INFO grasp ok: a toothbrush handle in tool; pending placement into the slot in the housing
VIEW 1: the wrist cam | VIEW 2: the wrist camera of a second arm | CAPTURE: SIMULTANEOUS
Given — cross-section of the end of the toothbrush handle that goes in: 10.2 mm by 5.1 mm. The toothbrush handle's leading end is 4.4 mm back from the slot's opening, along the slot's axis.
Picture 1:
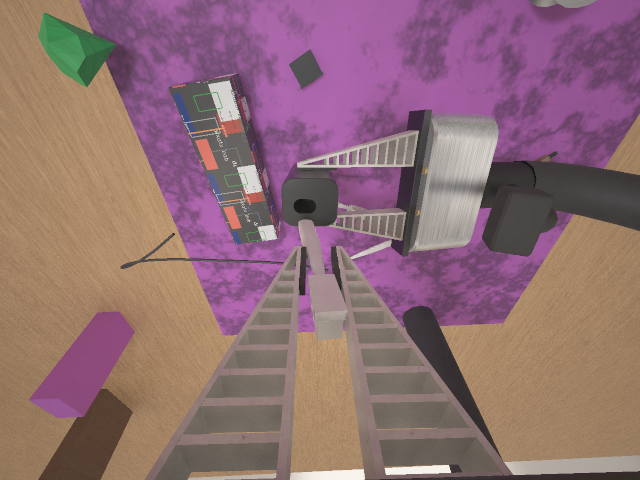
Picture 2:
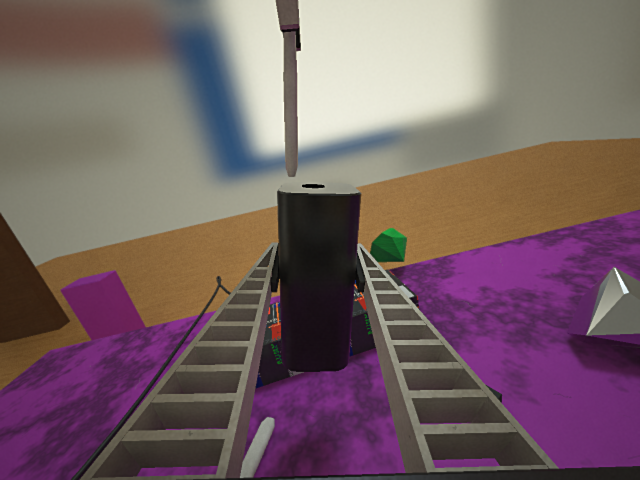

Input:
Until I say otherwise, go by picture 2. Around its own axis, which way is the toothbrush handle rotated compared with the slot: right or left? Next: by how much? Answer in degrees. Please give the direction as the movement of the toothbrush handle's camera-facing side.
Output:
0 deg
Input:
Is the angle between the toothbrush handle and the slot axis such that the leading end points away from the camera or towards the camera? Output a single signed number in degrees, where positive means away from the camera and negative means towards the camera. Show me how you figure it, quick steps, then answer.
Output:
If it were straight, the toothbrush handle would be seen about 85° from end-on
It's seen about 79° from end-on
Its rear end leans 85 - 79 = 6° towards the camera, so its leading end points away from the camera
=> 6
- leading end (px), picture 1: [305, 221]
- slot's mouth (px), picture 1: [304, 206]
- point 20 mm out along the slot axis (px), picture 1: [304, 215]
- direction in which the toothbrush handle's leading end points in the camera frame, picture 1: [-0.14, -0.39, 0.91]
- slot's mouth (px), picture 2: [313, 186]
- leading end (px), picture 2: [291, 175]
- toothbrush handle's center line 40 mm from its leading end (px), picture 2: [290, 67]
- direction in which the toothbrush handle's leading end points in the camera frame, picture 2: [-0.03, 0.90, 0.42]
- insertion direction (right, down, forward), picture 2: [-0.02, 0.95, 0.32]
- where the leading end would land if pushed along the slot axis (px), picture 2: [292, 185]
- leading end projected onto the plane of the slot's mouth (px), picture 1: [305, 219]
